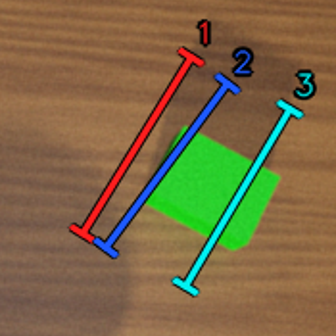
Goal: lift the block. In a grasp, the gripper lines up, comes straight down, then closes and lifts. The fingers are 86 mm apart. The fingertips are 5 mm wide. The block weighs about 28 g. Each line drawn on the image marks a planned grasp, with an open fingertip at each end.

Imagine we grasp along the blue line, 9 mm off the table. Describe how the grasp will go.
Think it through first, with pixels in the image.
Open fingertips: (105, 247) and (227, 83)
Way in: clear.
The fingers overlap it by 15 mm from their tips.
Width at the pads: 30 mm
Once gripped, the pads press on it head-on.
Weight: about 28 g
Center of mass: (208, 189), 20 mm horizontally from the middle of where it's gripped
The pads can hold that.
Answer: It's held firmly, and lifts cleanly.
